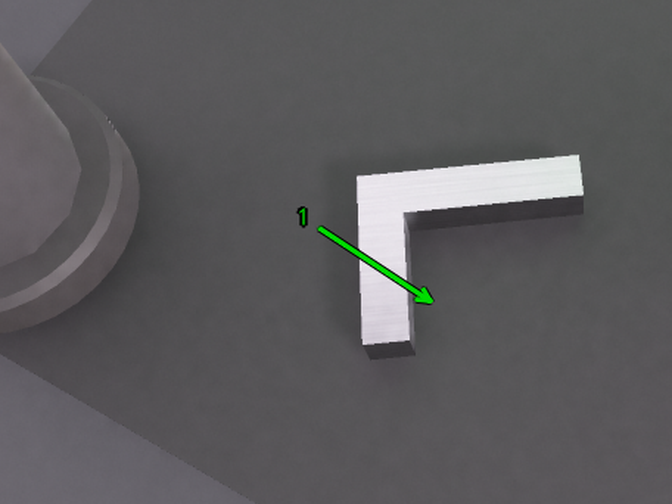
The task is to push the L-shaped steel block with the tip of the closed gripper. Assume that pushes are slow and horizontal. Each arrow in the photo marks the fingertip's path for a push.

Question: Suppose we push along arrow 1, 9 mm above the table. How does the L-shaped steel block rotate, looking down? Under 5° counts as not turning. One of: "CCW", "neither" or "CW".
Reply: CCW
